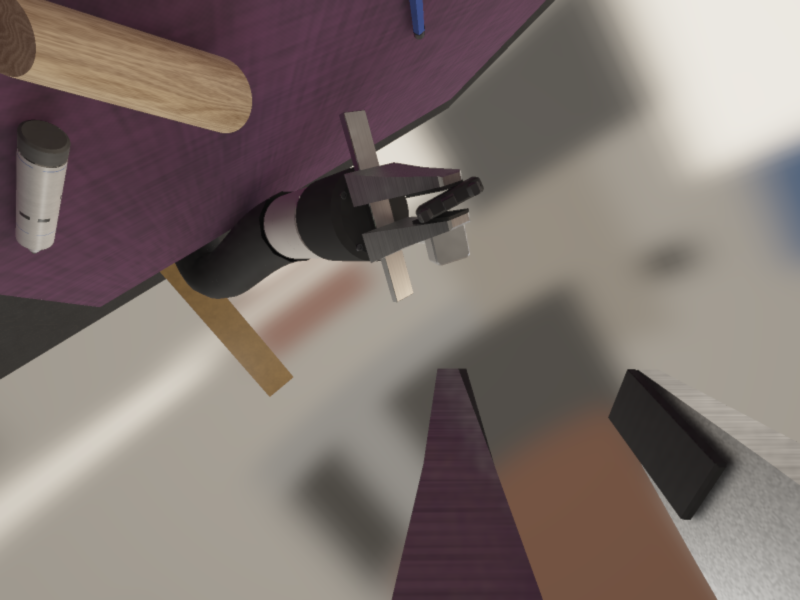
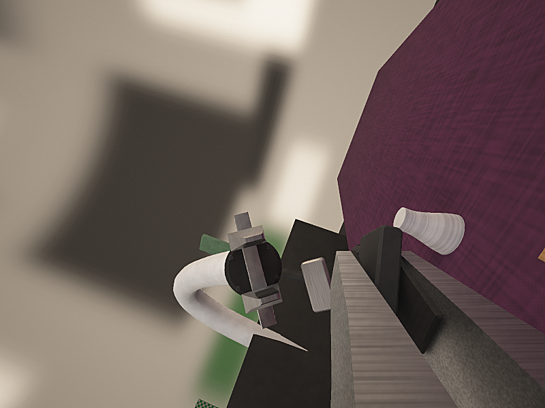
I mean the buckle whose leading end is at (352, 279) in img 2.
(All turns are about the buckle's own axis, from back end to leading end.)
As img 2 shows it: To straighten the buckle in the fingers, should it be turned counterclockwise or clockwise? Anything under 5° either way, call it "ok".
counterclockwise
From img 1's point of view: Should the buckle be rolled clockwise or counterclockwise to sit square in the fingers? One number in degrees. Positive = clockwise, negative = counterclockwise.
+13.7
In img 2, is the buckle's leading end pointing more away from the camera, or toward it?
away
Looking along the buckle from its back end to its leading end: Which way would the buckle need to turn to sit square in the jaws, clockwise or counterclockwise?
counterclockwise
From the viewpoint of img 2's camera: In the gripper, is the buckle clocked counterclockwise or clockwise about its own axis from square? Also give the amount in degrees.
13.7° clockwise
